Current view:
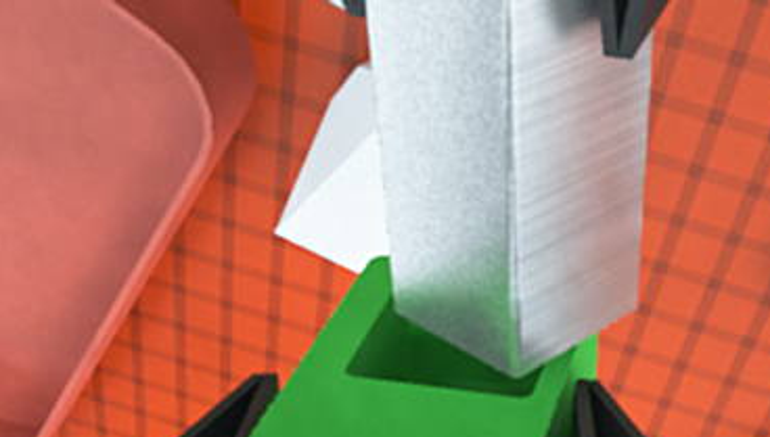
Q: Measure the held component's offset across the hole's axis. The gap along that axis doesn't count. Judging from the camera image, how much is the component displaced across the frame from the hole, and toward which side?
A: 8.0 mm toward the right
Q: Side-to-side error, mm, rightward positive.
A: 8.0 mm
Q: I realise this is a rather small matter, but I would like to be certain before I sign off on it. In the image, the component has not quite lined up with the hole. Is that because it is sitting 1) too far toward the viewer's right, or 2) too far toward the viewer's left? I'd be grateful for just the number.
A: 1
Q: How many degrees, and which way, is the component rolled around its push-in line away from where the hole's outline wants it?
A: 31° clockwise.
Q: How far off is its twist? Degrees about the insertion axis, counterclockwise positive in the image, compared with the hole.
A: -31
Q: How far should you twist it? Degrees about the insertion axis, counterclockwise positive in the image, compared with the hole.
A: +31
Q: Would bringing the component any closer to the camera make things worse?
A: No
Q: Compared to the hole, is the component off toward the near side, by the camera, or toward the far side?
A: Toward the far side, 4.8 mm.
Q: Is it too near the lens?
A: No
